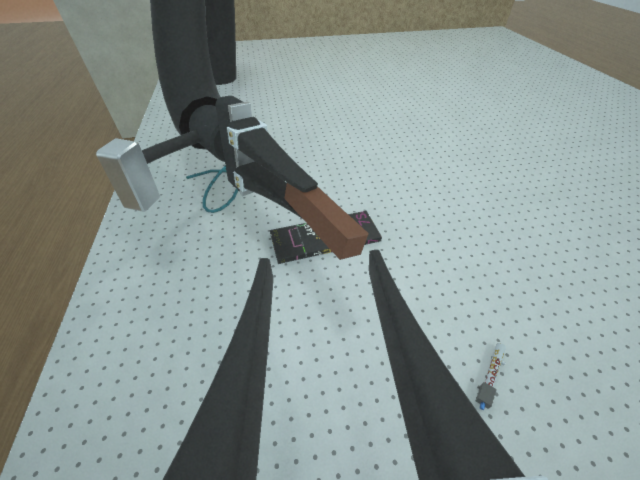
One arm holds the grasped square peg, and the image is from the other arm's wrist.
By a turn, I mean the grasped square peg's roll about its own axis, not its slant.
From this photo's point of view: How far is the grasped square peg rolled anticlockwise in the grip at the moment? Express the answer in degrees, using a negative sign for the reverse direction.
-10
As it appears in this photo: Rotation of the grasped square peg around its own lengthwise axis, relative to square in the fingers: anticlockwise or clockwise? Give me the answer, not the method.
clockwise
